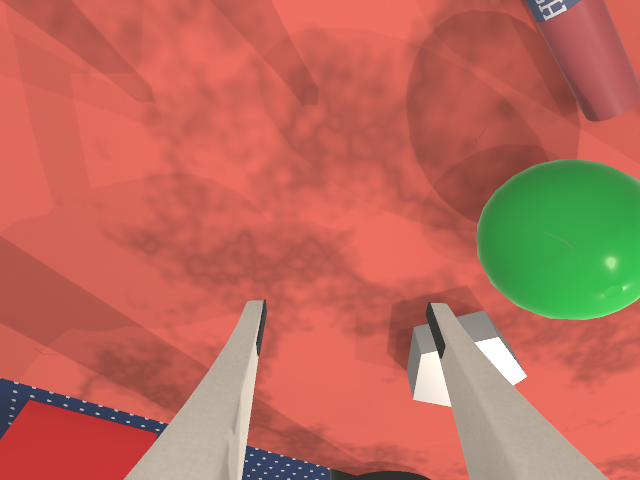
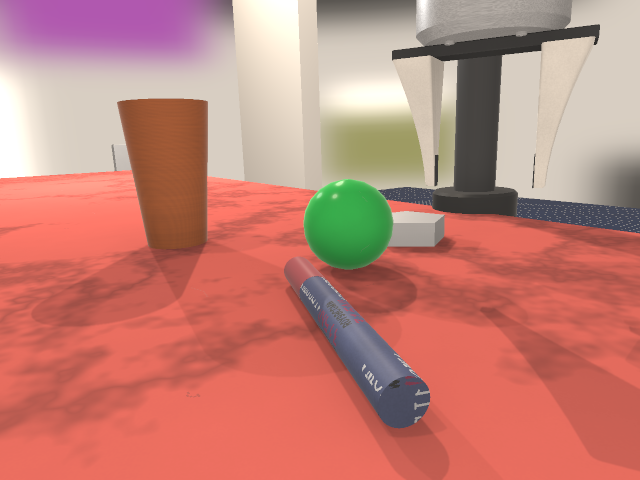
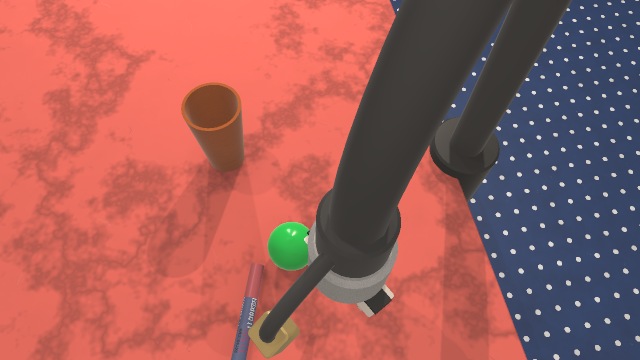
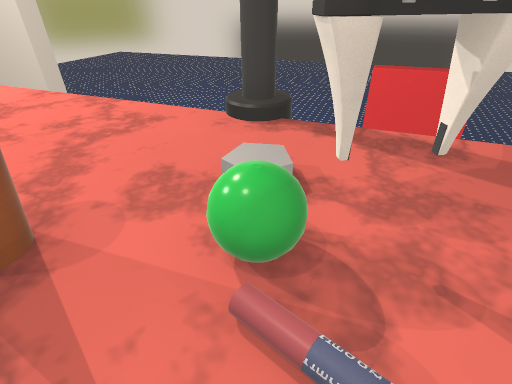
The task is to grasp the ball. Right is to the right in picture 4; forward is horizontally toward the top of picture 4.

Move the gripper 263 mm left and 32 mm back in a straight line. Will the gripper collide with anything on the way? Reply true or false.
true
